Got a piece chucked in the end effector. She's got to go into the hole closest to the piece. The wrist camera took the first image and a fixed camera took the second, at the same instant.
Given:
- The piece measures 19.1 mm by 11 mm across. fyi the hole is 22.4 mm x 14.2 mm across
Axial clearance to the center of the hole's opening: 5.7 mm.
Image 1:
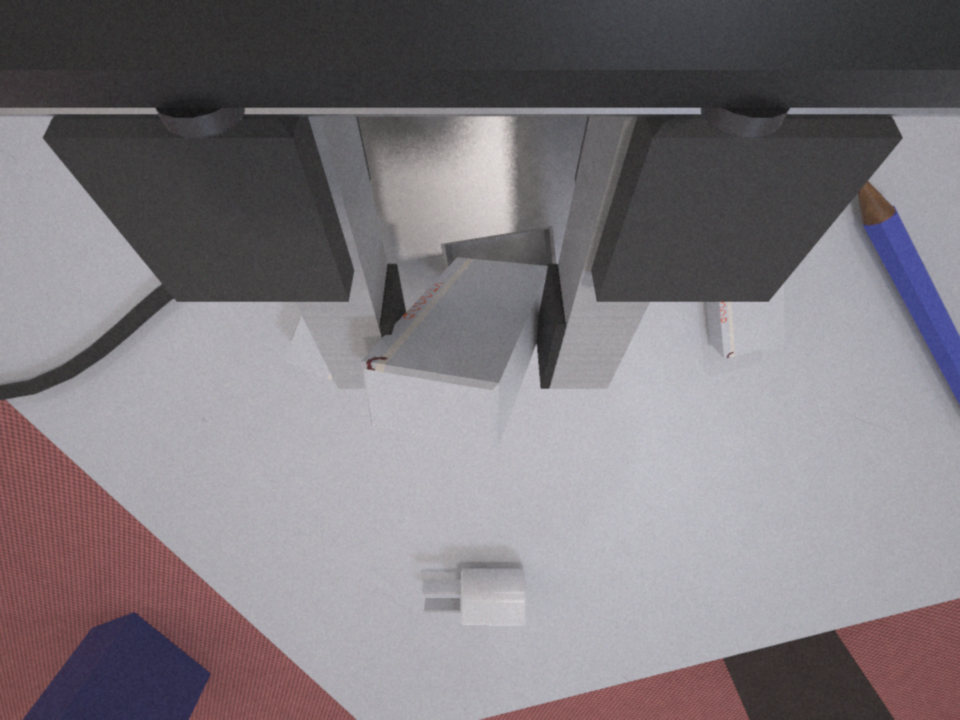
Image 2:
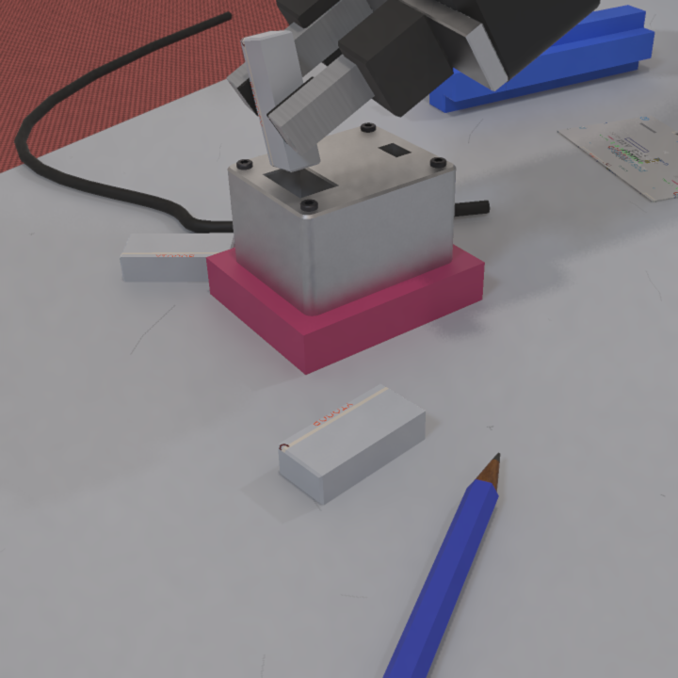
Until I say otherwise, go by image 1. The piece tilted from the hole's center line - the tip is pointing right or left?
right
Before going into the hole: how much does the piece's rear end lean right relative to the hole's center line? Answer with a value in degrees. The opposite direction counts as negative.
-16
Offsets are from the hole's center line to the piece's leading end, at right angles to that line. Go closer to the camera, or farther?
Closer.
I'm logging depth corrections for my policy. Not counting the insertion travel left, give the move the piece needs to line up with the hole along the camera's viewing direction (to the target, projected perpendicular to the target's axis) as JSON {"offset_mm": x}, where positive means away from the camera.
{"offset_mm": -2}
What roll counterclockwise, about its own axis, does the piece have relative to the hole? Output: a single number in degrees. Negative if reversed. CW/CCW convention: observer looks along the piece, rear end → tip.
-10
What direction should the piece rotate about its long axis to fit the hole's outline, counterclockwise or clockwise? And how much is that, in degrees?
10° counterclockwise
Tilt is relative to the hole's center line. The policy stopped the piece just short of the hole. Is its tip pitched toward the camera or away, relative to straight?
Its tip is pitched toward the camera.
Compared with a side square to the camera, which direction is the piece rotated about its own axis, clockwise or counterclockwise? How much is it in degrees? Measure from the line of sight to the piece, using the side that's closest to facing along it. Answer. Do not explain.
28° counterclockwise
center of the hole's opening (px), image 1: [501, 270]
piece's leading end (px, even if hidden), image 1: [502, 285]
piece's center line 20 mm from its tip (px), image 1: [475, 330]
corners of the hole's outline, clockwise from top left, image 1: [444, 246], [549, 229], [555, 293], [456, 308]
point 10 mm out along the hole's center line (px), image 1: [502, 285]
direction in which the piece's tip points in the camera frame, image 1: [0.29, -0.50, 0.82]
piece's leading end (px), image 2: [295, 165]
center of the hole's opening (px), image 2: [300, 179]
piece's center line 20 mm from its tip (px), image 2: [281, 105]
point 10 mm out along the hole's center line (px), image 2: [298, 152]
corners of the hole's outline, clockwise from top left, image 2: [264, 174], [299, 163], [336, 185], [300, 197]
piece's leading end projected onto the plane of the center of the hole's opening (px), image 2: [296, 181]
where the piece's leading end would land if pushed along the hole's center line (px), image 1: [501, 277]
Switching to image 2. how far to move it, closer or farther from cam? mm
farther, 1 mm
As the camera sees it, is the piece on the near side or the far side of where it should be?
the near side
